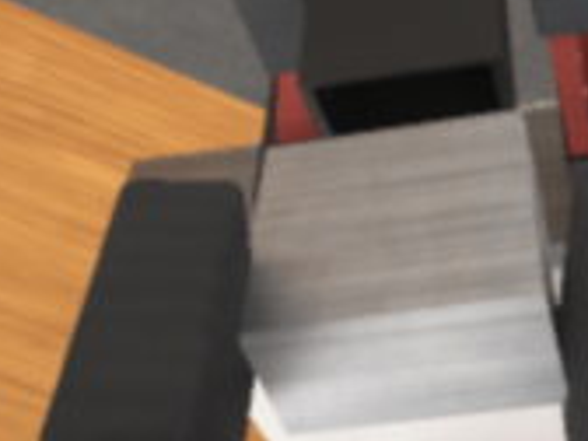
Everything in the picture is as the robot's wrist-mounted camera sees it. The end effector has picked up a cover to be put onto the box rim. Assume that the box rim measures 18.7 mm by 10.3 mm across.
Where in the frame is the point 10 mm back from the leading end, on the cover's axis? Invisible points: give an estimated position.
x=408, y=282

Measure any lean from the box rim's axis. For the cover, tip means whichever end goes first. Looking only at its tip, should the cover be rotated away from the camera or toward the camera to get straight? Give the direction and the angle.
Toward the camera, 9°

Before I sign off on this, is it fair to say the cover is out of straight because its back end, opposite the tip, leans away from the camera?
No

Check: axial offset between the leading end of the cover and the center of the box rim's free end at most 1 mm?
No

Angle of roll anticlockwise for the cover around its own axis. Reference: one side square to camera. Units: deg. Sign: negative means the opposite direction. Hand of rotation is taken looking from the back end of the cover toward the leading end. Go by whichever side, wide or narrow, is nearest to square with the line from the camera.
+13

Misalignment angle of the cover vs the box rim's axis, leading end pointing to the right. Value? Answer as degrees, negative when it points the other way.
0

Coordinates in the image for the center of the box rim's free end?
x=410, y=106

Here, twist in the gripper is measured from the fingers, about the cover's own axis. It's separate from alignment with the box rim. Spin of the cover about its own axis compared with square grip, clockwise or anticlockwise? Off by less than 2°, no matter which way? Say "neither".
Anticlockwise

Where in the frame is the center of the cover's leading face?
x=409, y=179

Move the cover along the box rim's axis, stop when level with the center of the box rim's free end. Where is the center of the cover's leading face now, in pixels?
x=409, y=105

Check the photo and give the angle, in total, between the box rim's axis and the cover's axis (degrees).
9°
